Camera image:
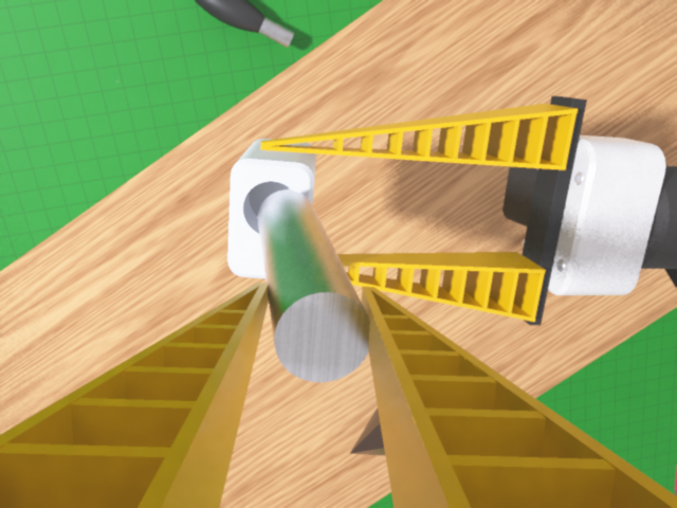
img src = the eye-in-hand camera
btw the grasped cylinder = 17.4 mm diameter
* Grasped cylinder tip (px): [286, 218]
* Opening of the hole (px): [271, 209]
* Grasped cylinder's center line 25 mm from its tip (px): [294, 243]
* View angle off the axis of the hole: 14°
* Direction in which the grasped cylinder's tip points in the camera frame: [-0.15, -0.31, 0.94]
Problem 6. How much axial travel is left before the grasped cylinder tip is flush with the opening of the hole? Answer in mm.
Unclear from nearly end-on: probably 7 to 27 mm. A side view would settle it.
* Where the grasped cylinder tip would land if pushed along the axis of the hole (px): [288, 210]
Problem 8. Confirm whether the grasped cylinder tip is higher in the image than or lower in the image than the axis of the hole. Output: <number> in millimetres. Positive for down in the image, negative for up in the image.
0.2
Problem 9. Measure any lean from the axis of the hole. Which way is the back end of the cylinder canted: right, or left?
It's canted right.
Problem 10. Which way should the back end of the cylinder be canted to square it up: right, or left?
It should be canted left.
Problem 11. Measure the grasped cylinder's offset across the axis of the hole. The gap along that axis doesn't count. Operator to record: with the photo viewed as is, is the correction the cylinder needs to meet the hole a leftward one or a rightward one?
Leftward
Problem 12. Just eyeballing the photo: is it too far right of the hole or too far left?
It's too far right.
